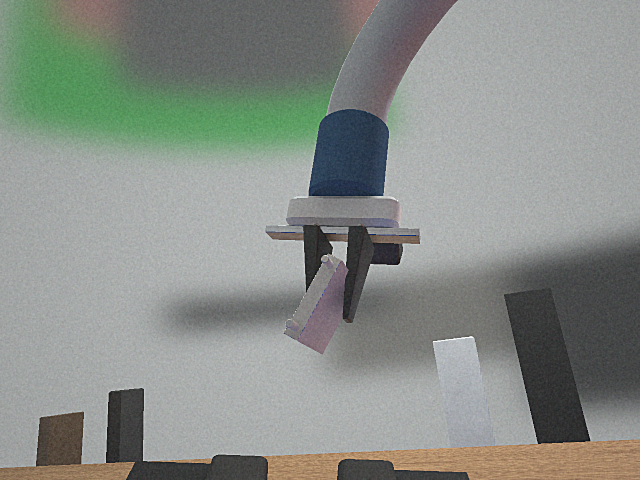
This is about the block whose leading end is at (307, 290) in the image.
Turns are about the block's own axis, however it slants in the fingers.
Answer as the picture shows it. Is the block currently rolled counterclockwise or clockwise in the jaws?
Clockwise

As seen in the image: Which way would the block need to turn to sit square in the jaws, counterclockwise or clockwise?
Counterclockwise
